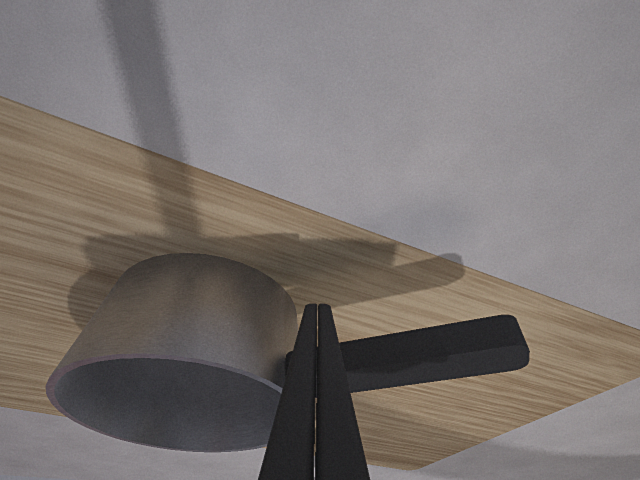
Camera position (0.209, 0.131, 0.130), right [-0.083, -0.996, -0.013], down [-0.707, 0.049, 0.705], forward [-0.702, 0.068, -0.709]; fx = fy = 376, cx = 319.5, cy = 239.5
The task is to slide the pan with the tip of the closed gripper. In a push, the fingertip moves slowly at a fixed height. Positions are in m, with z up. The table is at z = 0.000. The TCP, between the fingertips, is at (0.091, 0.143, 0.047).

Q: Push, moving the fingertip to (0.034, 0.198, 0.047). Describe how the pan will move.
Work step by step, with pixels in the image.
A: The push goes from (317, 306) to (216, 377).
In the image, it goes mostly left.
The center of mass is at (210, 346). Projected to the push's height, it's at (200, 387).
The push's line passes through the center of mass.
Pushing left, through the center of mass, slides it with almost no turn.
Answer: It slides along with almost no turn.

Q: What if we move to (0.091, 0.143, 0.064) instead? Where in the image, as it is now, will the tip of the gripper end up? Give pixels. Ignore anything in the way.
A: (317, 348)

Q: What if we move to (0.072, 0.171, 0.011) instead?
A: (265, 270)

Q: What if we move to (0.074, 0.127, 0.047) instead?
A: (359, 330)

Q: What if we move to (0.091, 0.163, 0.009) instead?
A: (274, 239)
